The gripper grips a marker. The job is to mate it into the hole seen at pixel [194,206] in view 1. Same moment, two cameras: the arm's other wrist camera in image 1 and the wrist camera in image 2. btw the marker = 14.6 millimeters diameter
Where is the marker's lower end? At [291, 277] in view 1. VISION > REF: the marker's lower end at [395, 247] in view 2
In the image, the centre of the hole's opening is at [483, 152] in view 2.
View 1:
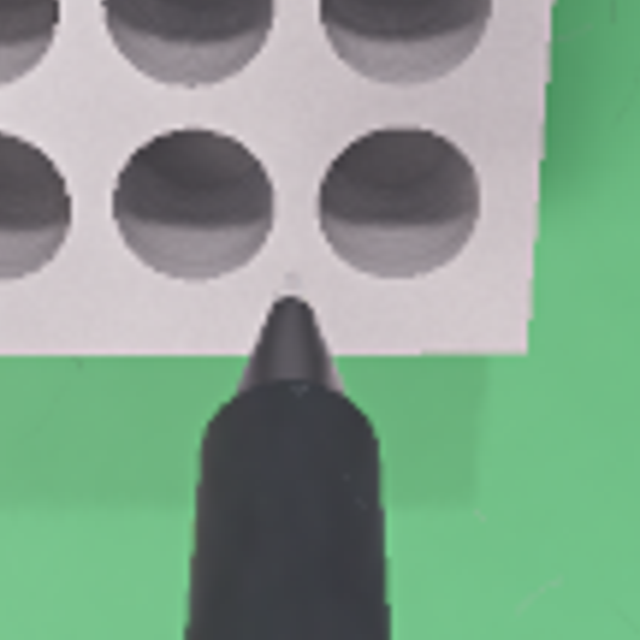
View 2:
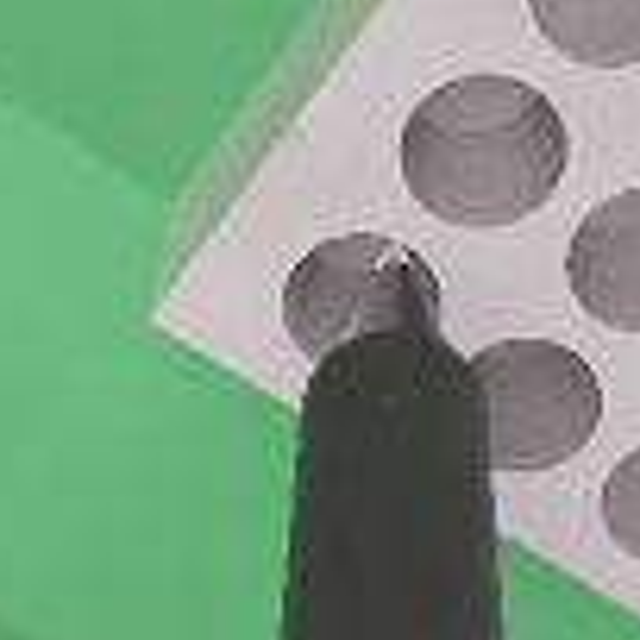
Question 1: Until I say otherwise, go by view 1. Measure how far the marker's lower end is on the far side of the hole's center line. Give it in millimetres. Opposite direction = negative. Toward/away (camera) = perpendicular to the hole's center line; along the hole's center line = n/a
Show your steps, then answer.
View 1: leading end at [291, 277], hole at [194, 206]
View 2: leading end at [395, 247], hole at [483, 152]
Let g be the gap along the axis, d the offset away from view 1's camera, and s the offset to the right in view 1
s ≈ 9.5 mm
In view 1 it looks 5.8 mm out along the axis: 0.39 g + 0.92 d - 0.06 s = 5.8
In view 2 it looks 7.4 mm out along the axis: 0.4 g - 0.66 d + 0.64 s = 7.4
Solving: g = 8.7 mm, d = 3.3 mm
So: 3.3

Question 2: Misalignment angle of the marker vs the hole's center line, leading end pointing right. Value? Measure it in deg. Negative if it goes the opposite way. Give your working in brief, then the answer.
Leading end at [291, 277]
50 mm back along its center line: [288, 593]
If it were straight, that would be at [298, 575]
The difference has a component of 9.5 px left
At about 13.84 px/mm, that's 9.5 / 13.84 = 0.7 mm
Its tail end leans asin(0.7 / 50) = 1° that way, so its leading end points right
So: 1

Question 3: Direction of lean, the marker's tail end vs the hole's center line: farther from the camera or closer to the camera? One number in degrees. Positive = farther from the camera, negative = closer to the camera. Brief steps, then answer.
Leading end at [291, 277]
50 mm back along its center line: [288, 593]
If it were straight, that would be at [298, 575]
The difference has a component of 19.3 px farther from the camera
At about 11.46 px/mm, that's 19.3 / 11.46 = 1.7 mm
Its tail end leans asin(1.7 / 50) = 2° that way, so its leading end points closer to the camera
So: 2
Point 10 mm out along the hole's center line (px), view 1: [190, 249]
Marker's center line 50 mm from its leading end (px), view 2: [392, 538]
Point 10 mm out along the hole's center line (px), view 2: [488, 197]
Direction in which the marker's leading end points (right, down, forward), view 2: [0.04, -0.47, 0.88]
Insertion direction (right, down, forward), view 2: [0.02, -0.50, 0.87]
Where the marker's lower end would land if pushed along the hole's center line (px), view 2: [393, 207]
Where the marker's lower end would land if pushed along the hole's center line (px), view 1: [290, 239]

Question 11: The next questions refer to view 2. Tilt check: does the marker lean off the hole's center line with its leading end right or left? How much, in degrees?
Right, 1°
